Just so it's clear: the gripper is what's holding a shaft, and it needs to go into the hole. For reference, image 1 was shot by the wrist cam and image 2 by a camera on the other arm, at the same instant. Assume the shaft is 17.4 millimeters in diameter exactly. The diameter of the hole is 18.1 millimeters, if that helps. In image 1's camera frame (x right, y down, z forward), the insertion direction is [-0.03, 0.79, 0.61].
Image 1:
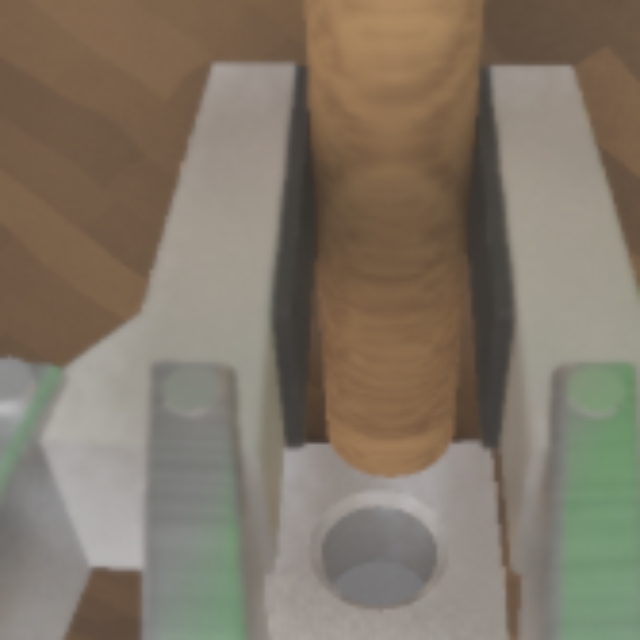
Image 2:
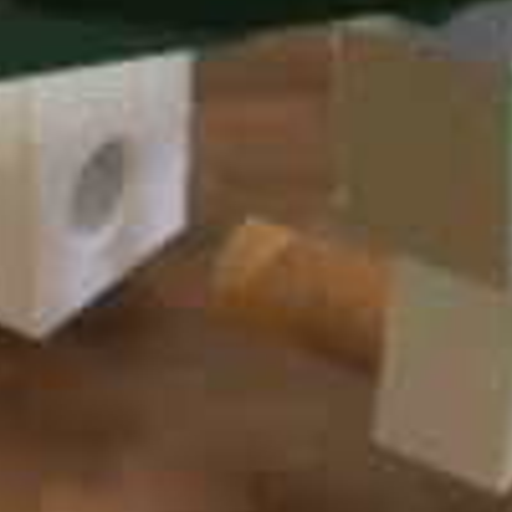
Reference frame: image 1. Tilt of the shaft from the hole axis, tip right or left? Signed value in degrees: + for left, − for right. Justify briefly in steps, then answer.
Tip at x=390, y=424
50 mm back along its center line: x=392, y=142
If it were straight, that would be at x=392, y=142
The difference has a component of 0.0 px left
At about 9.4 px/mm, that's 0.0 / 9.4 = 0.0 mm
Its tail end leans asin(0.0 / 50) = 0° that way
Answer: 0

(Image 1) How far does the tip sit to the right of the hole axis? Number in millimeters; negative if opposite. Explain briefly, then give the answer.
Tip at x=390, y=424, hole at x=379, y=548
Gap along the axis ≈ 28.1 mm
Pushed straight in, it lands at x=390, y=530
Its miss has a component of 11.2 px right
Scale that way ≈ 6.48 px/mm
Offset = 11.2 / 6.48 = 1.7 mm
Answer: +1.7

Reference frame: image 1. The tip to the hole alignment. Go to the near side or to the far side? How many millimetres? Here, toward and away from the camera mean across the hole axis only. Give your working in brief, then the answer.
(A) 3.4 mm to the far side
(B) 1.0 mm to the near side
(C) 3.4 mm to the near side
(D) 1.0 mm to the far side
Image 1: tip at x=390, y=424, hole at x=379, y=548
Image 2: tip at x=238, y=267, hole at x=104, y=194
Let g be the gap along the axis, d the offset away from image 1's camera, and s the offset to the right in image 1
s ≈ 1.7 mm
In image 1 it looks 17.0 mm out along the axis: 0.5 g + 0.86 d - 0.01 s = 17.0
In image 2 it looks 24.8 mm out along the axis: 0.87 g + 0.29 d - 0.39 s = 24.8
Solving: g = 28.1 mm, d = 3.4 mm
Answer: C
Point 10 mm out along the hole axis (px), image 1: x=378, y=514
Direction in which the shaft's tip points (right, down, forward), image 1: [-0.03, 0.79, 0.61]
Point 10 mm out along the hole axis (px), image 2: x=153, y=212
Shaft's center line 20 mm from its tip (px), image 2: x=348, y=309
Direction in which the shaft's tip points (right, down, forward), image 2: [-0.72, -0.34, 0.60]
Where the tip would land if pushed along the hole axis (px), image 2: x=98, y=214
